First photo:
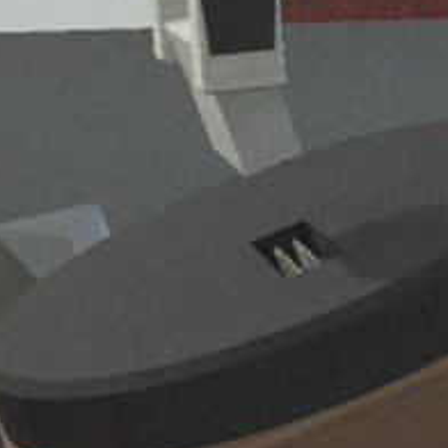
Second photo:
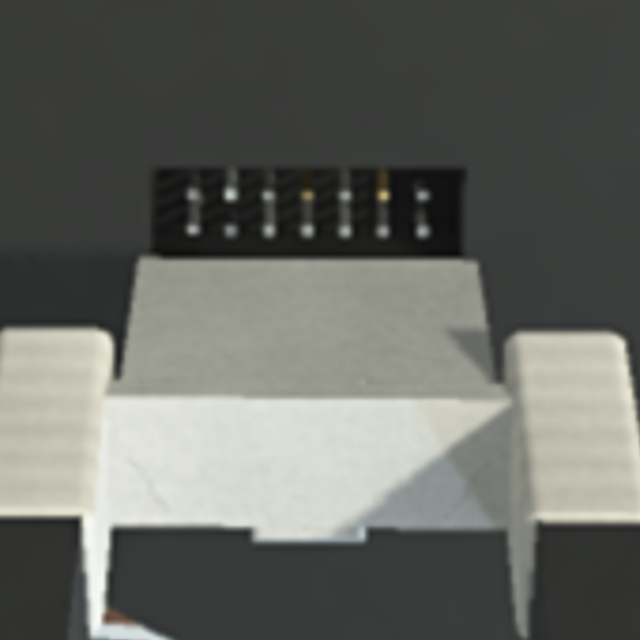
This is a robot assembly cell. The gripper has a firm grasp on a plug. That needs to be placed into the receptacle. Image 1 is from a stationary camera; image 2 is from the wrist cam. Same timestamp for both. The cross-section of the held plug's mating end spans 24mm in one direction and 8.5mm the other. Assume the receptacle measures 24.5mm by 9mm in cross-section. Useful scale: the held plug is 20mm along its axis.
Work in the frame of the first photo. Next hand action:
It's lined up and straight, so slide it straight in.
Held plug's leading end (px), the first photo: (257, 152)
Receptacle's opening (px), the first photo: (295, 247)
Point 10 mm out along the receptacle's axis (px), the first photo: (270, 183)
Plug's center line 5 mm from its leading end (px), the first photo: (245, 120)
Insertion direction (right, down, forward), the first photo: [0.36, 0.93, 0.10]
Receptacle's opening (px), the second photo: (307, 221)
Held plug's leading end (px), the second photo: (307, 312)
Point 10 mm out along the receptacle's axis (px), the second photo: (307, 281)
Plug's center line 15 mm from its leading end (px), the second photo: (307, 421)
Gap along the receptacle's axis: 15 mm
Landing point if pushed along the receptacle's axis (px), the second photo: (307, 221)
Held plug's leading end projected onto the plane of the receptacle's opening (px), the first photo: (295, 247)
